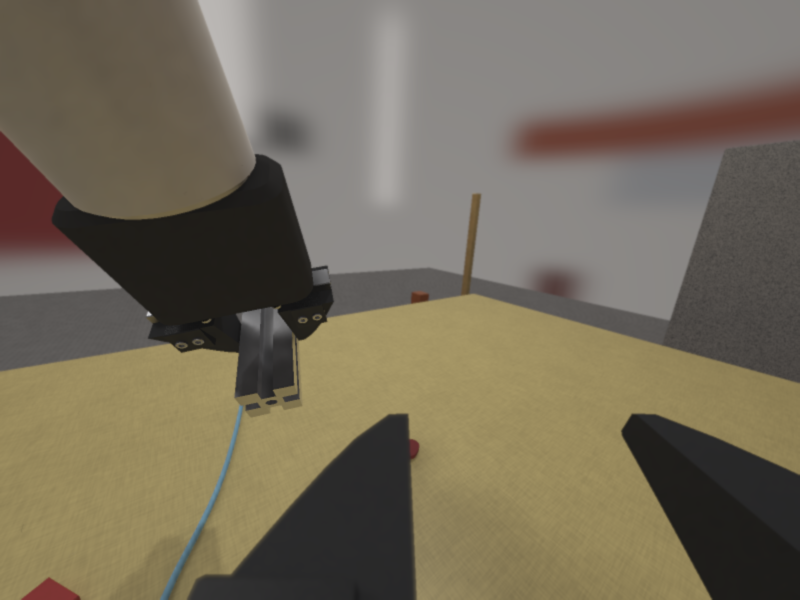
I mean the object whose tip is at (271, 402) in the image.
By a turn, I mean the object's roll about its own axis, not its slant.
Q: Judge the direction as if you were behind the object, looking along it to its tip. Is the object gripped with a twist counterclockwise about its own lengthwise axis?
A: yes
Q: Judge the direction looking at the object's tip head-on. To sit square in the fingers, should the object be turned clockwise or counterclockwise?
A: counterclockwise
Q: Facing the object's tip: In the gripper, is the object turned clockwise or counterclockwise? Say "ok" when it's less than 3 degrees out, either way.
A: clockwise
